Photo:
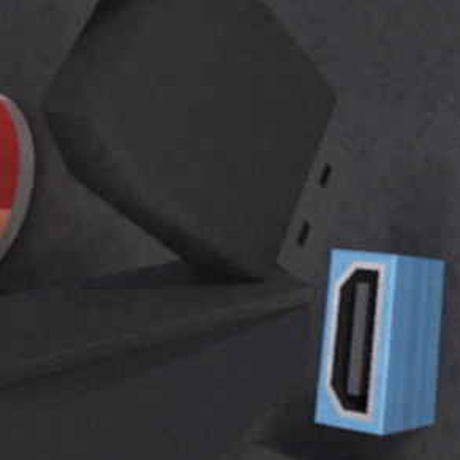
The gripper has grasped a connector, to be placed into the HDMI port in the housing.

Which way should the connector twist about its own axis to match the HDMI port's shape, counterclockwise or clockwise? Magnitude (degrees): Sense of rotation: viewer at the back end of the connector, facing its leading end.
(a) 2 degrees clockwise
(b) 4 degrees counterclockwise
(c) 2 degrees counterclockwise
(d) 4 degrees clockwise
b
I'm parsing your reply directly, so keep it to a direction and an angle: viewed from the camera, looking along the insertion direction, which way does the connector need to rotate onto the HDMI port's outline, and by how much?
counterclockwise 4°
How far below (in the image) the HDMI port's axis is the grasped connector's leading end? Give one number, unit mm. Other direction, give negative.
-11.4
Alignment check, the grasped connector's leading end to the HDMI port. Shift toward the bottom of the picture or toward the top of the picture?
down
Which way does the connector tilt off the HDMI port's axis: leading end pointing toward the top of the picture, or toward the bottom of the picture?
down
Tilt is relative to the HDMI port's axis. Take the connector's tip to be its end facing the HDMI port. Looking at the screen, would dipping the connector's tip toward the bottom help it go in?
No
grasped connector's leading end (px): (315, 220)
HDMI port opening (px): (354, 337)
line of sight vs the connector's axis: 38 degrees
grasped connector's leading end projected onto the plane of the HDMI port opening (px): (363, 228)
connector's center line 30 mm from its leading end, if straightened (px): (106, 184)
